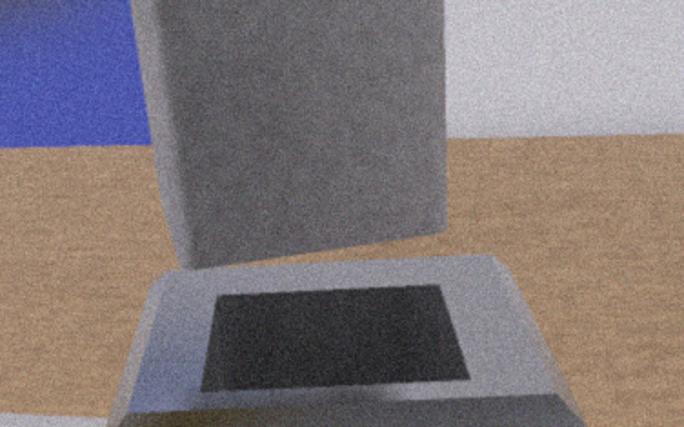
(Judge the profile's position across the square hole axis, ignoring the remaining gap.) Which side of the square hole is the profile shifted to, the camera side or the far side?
The far side, 0.6 mm.

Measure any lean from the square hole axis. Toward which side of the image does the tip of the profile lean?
Right

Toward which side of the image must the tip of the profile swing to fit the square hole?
Left

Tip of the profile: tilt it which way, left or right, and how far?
2° to the left

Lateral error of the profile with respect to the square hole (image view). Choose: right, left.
Left

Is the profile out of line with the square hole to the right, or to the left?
left
